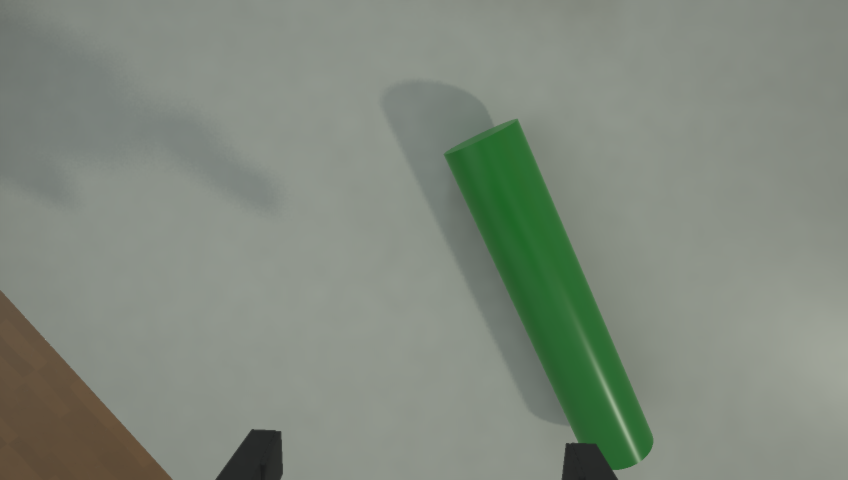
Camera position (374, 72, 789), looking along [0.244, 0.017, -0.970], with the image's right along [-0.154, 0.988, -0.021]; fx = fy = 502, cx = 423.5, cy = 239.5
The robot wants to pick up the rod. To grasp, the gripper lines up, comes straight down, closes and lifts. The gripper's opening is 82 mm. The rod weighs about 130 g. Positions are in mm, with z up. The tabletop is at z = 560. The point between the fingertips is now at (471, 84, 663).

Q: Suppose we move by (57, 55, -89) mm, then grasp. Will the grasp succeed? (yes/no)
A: no

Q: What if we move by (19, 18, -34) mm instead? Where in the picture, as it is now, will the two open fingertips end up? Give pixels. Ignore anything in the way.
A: (352, 444) and (576, 453)

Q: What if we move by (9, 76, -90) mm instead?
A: (496, 367) and (670, 374)

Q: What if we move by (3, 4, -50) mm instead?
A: (328, 376) and (538, 385)
